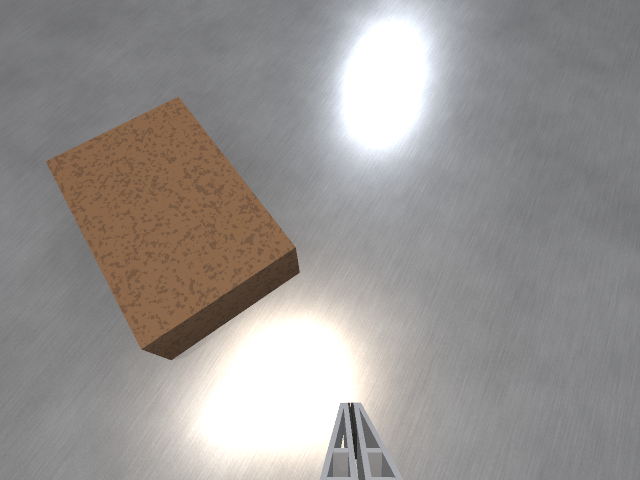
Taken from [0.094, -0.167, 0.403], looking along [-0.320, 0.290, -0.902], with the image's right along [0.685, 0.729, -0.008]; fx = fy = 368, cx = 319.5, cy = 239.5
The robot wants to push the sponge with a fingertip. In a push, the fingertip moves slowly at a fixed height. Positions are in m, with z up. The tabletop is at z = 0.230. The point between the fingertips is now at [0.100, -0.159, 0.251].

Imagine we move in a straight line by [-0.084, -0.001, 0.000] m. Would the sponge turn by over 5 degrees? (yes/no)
no

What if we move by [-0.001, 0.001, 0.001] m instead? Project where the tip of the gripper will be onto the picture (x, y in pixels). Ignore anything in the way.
[349, 409]
